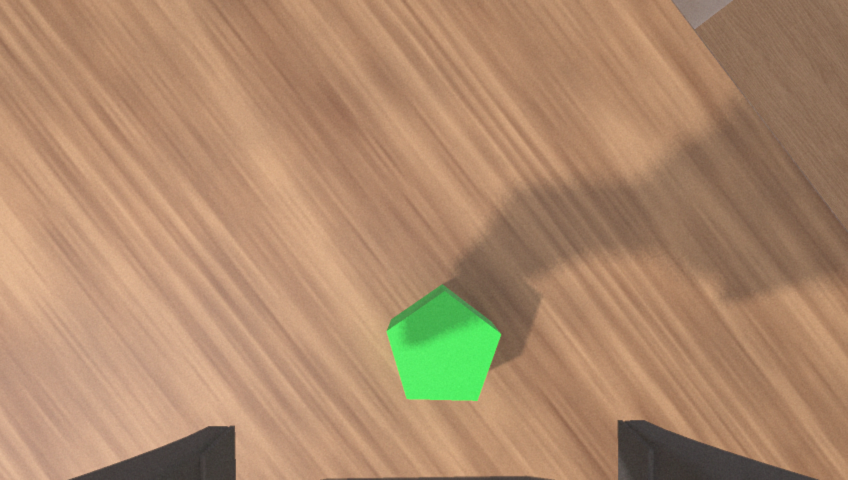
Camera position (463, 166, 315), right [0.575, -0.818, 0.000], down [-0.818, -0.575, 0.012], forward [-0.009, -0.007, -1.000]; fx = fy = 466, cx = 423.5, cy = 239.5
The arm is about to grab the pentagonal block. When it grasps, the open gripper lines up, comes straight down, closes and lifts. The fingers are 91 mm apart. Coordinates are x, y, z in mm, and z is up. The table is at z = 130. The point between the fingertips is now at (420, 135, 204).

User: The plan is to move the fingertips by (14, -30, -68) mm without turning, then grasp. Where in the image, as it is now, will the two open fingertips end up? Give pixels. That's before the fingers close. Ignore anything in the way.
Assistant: (391, 387) and (627, 384)

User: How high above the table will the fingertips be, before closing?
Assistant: 6 mm

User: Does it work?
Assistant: No.
